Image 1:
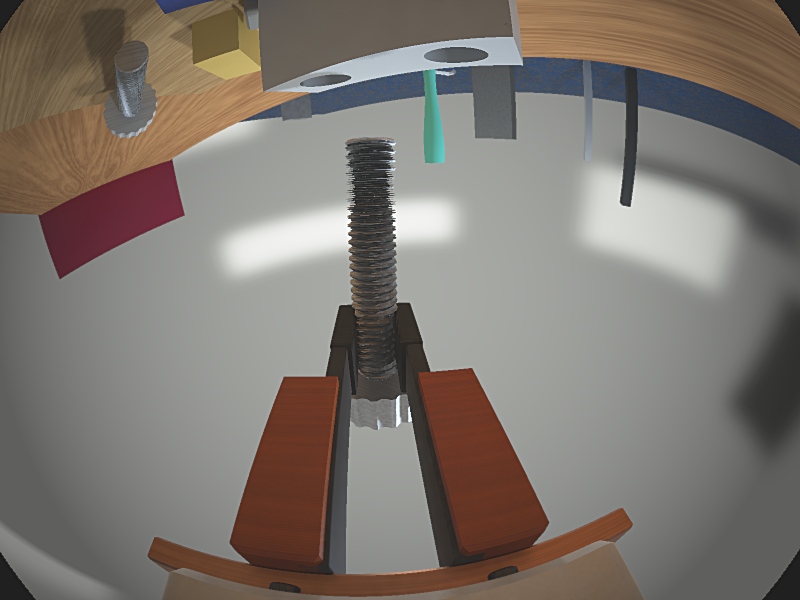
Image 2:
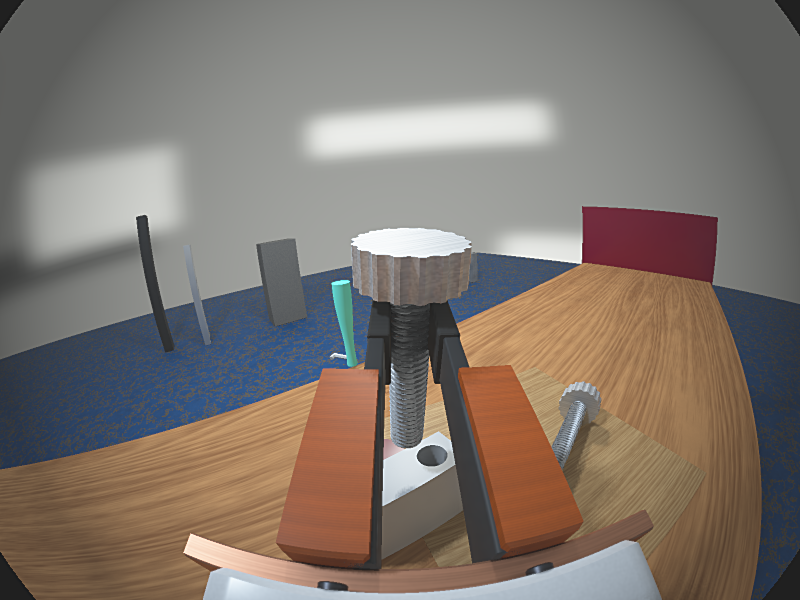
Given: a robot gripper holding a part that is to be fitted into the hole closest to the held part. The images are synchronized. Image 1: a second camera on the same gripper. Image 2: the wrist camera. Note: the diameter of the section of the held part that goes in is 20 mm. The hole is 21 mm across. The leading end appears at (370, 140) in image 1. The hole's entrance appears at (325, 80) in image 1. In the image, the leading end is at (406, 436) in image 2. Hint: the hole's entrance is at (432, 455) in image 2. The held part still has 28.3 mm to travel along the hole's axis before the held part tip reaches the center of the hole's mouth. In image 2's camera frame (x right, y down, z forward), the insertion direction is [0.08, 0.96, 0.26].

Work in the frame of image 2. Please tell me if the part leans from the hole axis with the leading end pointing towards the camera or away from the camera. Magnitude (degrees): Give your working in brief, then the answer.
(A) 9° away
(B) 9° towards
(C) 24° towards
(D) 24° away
Leading end at (406, 436)
50 mm back along its center line: (408, 375)
If it were straight, that would be at (400, 367)
The difference has a component of 7.4 px towards the camera
At about 0.99 px/mm, that's 7.4 / 0.99 = 7.5 mm
Its tail end leans asin(7.5 / 50) = 9° that way, so its leading end points away from the camera
So: A

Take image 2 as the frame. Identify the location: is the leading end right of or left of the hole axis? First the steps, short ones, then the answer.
Leading end at (406, 436), hole at (432, 455)
Gap along the axis ≈ 28.3 mm
Pushed straight in, it lands at (409, 466)
Its miss has a component of 23.2 px left
Scale that way ≈ 1.5 px/mm
Offset = 23.2 / 1.5 = 15.5 mm
So: Left

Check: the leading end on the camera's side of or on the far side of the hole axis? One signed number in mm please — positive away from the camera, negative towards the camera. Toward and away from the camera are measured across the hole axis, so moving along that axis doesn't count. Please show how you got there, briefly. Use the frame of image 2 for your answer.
Image 2: leading end at (406, 436), hole at (432, 455)
Image 1: leading end at (370, 140), hole at (325, 80)
Let g be the gap along the axis, d the offset away from image 2's camera, and s the offset to the right in image 2
s ≈ -15.5 mm
In image 2 it looks 12.1 mm out along the axis: 0.68 g + 0.73 d + 0.04 s = 12.1
In image 1 it looks 25.3 mm out along the axis: 0.98 g + 0.22 d + 0.02 s = 25.3
Solving: g = 28.1 mm, d = -8.7 mm
So: -8.7
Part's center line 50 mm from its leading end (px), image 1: (372, 265)
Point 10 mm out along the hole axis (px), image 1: (327, 103)
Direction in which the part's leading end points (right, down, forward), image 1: [-0.01, -0.94, -0.35]
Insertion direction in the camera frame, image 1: [-0.07, -0.87, -0.49]
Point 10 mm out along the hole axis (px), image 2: (431, 445)
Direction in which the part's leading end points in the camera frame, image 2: [0.00, 0.91, 0.41]
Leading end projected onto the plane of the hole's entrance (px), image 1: (364, 71)
